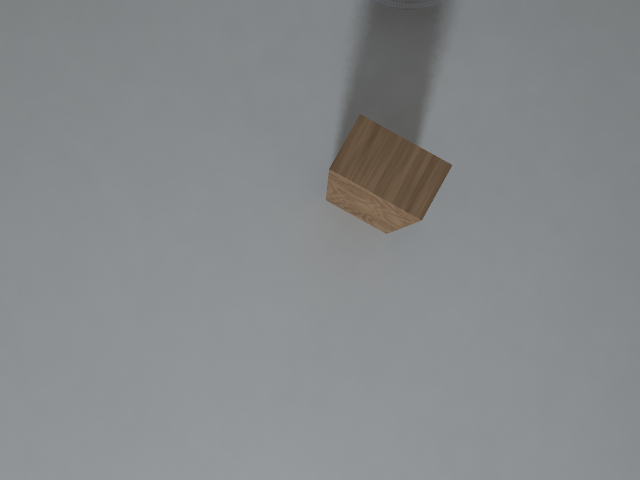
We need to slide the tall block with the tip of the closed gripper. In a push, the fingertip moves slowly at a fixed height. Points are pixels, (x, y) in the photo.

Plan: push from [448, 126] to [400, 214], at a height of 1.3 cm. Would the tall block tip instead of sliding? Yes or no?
No

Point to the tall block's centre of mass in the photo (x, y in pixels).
[375, 186]
